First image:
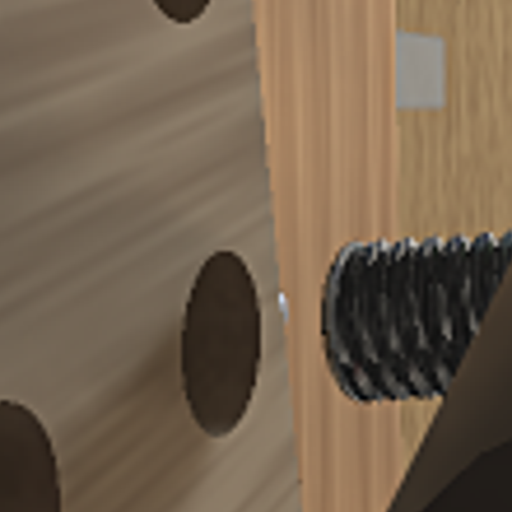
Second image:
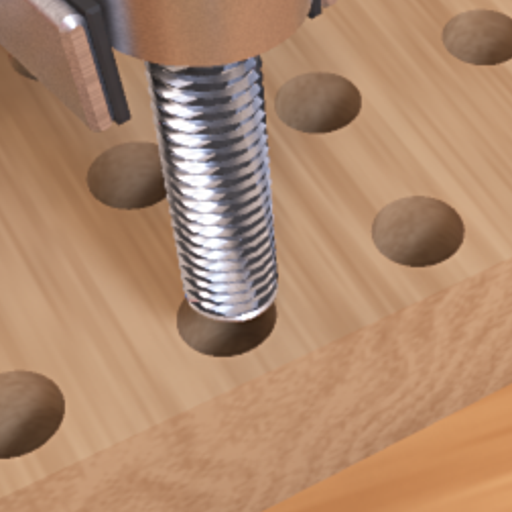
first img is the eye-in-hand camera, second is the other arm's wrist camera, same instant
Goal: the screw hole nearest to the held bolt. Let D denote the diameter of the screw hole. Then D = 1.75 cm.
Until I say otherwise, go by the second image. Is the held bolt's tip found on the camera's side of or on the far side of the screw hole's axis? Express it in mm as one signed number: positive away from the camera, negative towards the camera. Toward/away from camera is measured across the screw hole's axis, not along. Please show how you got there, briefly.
The second image: leading end at [231, 289], screw hole at [226, 316]
The first image: leading end at [352, 322], screw hole at [223, 343]
Let g be the gap along the axis, d the offset away from the second image's camera, and s the offset to the right in the second image
s ≈ 1.9 mm
In the second image it looks 4.3 mm out along the axis: 0.62 g + 0.79 d - 0.01 s = 4.3
In the first image it looks 11.3 mm out along the axis: 0.92 g - 0.39 d - 0.02 s = 11.3
Solving: g = 11.0 mm, d = -3.2 mm
Answer: -3.2
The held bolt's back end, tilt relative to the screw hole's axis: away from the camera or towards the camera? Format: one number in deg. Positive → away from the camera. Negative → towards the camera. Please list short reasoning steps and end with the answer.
If it were straight, the held bolt would be seen about 39° from end-on
It's seen about 42° from end-on
Its back end leans 42 - 39 = 3° away from the camera, so its leading end points towards the camera
Answer: 3
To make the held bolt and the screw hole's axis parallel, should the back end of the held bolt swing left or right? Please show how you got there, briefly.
Leading end at [231, 289]
50 mm back along its center line: [201, 43]
If it were straight, that would be at [179, 56]
The difference has a component of 24.7 px right
At about 7.54 px/mm, that's 24.7 / 7.54 = 3.3 mm
Its back end leans asin(3.3 / 50) = 4° that way, so its leading end points left
Answer: Left
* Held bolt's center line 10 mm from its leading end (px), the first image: [455, 315]
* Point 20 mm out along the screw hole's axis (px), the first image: [435, 343]
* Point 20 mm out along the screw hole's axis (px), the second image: [209, 242]
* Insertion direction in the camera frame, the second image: [-0.07, 0.54, 0.84]
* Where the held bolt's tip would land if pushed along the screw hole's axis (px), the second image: [240, 328]
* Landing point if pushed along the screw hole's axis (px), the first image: [237, 322]
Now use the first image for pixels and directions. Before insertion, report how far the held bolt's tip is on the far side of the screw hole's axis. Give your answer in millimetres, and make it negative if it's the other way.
3.1
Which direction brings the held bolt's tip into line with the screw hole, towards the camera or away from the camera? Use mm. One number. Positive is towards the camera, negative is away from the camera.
3.1
